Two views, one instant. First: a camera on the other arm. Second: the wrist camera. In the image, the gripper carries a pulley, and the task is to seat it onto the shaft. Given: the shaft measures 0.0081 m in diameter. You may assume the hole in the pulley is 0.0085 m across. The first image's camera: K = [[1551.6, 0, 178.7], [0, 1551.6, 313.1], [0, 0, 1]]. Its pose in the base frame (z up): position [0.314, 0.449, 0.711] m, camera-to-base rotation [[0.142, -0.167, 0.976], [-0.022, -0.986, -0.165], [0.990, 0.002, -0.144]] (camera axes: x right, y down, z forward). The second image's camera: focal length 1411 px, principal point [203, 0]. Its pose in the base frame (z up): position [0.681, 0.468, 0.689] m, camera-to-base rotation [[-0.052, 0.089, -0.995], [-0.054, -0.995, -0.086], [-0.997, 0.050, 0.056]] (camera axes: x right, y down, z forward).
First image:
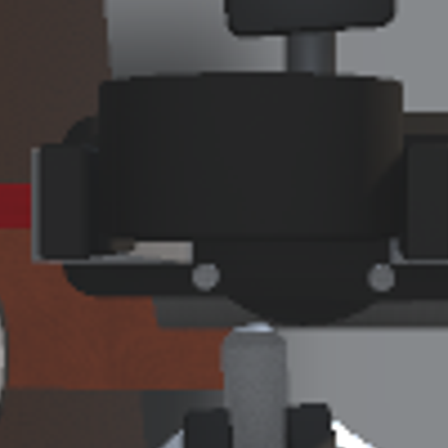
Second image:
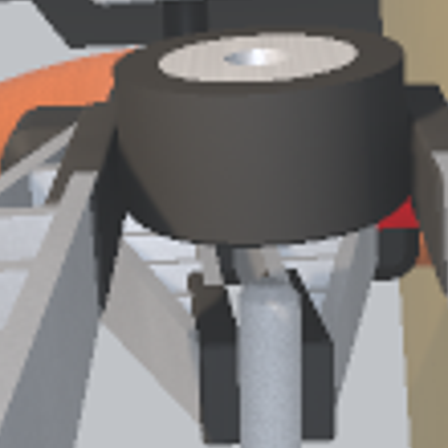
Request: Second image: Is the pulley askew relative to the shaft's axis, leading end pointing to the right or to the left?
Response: Right
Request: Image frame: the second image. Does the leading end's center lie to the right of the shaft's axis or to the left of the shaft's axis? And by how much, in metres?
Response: 0.000 m
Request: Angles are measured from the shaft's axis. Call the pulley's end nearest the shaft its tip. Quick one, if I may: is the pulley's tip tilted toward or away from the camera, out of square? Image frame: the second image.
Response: Away
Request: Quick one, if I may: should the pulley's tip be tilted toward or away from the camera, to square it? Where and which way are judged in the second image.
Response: Toward
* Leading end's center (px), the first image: [249, 239]
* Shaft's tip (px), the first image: [253, 328]
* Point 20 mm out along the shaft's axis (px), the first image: [244, 166]
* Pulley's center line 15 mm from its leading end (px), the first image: [250, 116]
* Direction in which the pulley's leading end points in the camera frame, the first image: [0.00, 1.00, 0.06]
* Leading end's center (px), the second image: [266, 197]
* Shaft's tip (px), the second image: [268, 282]
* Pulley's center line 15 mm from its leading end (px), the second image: [259, 85]
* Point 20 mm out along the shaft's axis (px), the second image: [266, 130]
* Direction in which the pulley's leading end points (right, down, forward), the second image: [0.07, 0.98, 0.19]
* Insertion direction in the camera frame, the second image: [0.02, 1.00, 0.09]
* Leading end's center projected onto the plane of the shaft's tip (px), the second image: [267, 282]
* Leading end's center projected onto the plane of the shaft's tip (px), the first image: [254, 328]
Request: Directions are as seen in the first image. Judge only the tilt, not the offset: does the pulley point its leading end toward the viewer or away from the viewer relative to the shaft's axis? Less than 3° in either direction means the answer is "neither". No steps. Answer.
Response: Toward
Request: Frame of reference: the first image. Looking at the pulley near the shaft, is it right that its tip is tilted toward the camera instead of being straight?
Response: Yes
